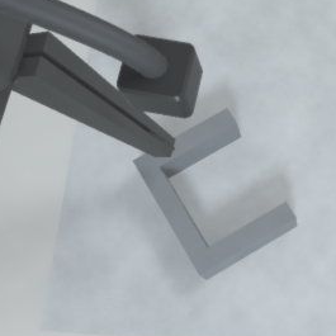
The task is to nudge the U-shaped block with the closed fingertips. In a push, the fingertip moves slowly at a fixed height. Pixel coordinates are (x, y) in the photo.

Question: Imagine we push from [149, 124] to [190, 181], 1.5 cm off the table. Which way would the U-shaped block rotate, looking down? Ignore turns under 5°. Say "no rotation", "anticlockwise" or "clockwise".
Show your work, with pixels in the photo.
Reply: In the photo, it goes mostly down.
The center of mass is at [205, 201].
The push's line passes through the center of mass.
Pushing down, through the center of mass, slides it with almost no turn.
Answer: no rotation
